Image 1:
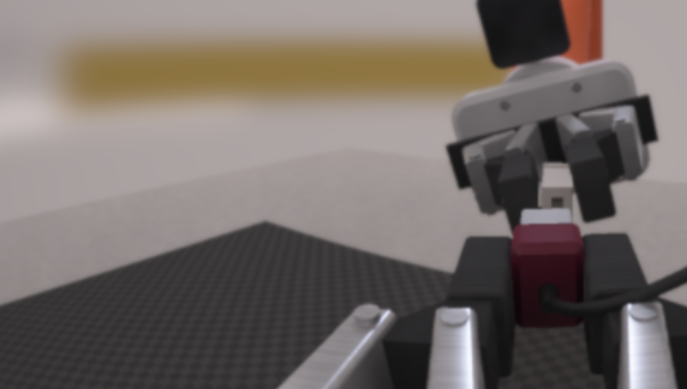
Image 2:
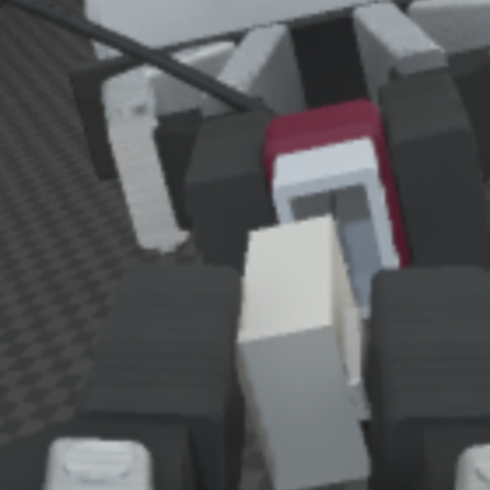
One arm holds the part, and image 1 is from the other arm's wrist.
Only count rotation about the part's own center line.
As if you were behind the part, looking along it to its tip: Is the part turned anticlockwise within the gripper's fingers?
Yes
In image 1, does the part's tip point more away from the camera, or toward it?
Toward
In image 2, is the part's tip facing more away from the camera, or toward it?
Away
